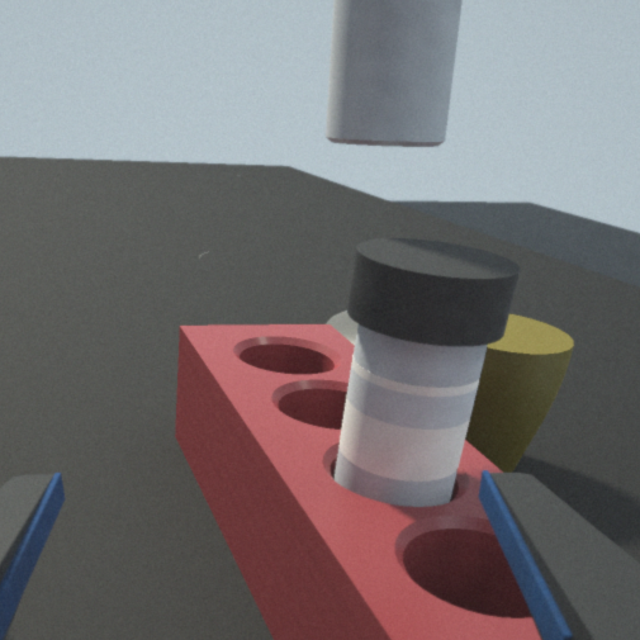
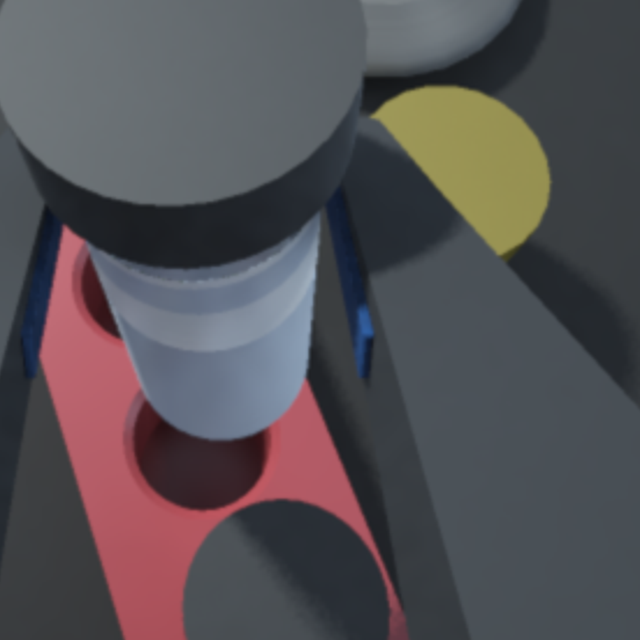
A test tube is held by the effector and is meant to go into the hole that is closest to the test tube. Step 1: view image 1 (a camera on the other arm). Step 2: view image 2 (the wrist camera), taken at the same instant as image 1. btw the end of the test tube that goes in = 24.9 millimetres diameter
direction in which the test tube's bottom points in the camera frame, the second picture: [0.08, 0.50, 0.86]
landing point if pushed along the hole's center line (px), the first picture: [344, 403]
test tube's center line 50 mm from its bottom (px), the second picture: [200, 201]
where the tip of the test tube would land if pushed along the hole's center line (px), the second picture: [215, 435]
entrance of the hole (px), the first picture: [333, 403]
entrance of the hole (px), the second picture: [201, 436]
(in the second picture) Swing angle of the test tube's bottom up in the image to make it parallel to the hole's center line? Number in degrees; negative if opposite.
3
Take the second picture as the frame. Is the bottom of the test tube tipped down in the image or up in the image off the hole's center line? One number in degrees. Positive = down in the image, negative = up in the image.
3
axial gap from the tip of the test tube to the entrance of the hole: 59.5 mm
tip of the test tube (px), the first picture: [384, 143]
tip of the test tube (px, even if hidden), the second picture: [221, 354]
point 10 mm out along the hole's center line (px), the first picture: [339, 365]
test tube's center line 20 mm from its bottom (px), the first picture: [394, 34]
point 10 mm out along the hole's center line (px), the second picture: [202, 425]
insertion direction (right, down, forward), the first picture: [-0.09, 0.87, 0.49]
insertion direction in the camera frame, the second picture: [0.02, 0.45, 0.89]
